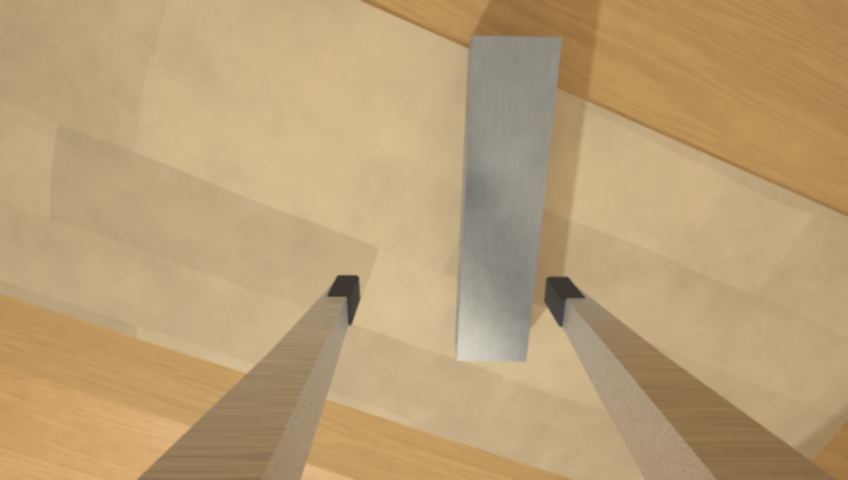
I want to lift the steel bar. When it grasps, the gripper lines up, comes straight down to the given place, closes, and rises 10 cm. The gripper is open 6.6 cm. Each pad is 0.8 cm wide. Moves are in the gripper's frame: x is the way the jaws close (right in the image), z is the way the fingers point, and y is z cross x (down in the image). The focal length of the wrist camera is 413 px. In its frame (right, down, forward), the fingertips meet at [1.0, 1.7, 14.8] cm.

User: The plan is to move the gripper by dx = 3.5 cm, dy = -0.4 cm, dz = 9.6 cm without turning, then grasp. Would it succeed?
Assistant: Yes.

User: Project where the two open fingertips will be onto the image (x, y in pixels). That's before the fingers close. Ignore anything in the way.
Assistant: [445, 210] and [559, 211]
